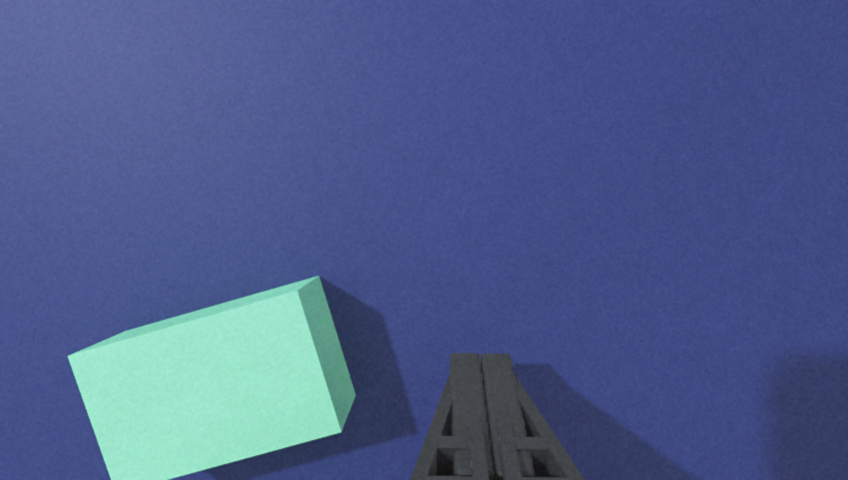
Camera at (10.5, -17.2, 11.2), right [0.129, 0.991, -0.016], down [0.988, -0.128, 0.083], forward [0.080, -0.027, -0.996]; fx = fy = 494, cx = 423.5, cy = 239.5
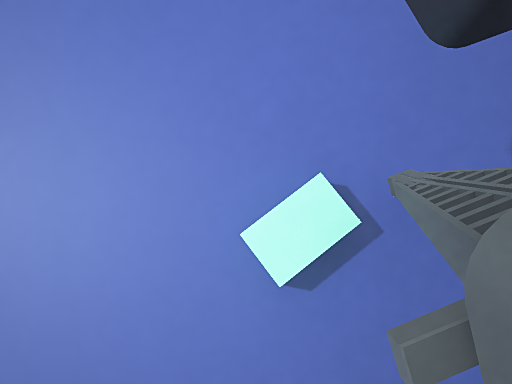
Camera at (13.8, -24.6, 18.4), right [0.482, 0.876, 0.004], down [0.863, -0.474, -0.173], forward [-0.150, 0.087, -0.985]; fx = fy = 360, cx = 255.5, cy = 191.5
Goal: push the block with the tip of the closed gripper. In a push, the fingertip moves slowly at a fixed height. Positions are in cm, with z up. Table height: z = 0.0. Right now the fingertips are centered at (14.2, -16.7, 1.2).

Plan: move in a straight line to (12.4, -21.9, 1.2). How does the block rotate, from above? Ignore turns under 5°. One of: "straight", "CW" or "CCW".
CCW
